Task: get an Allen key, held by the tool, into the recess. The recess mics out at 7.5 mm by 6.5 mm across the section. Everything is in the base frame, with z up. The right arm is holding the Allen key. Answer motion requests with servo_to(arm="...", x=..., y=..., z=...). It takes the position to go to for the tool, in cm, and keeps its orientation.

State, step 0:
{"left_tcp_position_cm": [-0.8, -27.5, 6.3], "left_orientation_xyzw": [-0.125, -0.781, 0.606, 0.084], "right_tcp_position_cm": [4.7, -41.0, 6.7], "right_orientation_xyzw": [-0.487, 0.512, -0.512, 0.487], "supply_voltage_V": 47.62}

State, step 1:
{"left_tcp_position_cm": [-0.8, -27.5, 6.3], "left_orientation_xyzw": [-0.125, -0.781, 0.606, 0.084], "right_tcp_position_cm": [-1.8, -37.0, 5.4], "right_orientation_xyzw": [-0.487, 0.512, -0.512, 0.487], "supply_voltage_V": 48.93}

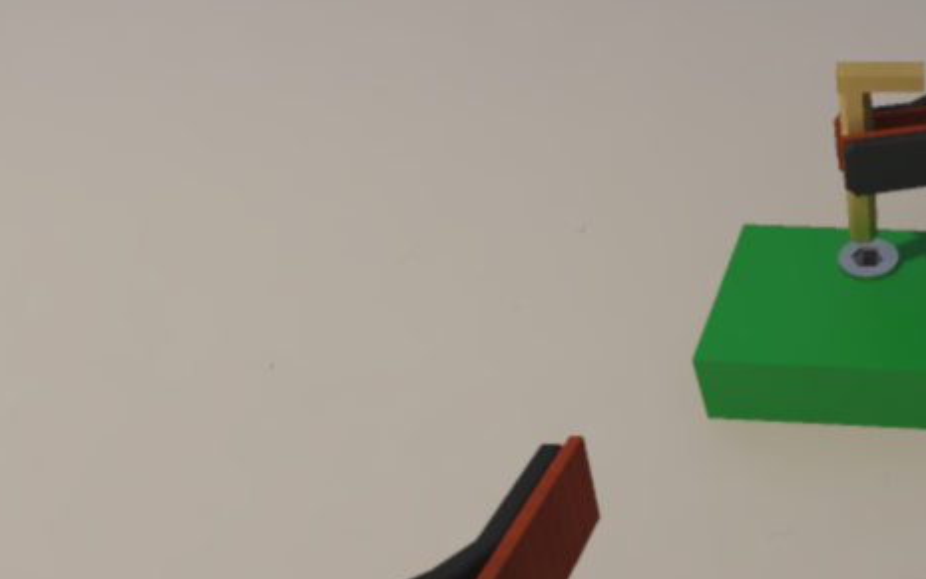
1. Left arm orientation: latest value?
[-0.125, -0.781, 0.606, 0.084]
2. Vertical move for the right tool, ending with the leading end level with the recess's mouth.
servo_to(arm="right", x=-1.8, y=-37.0, z=4.6)
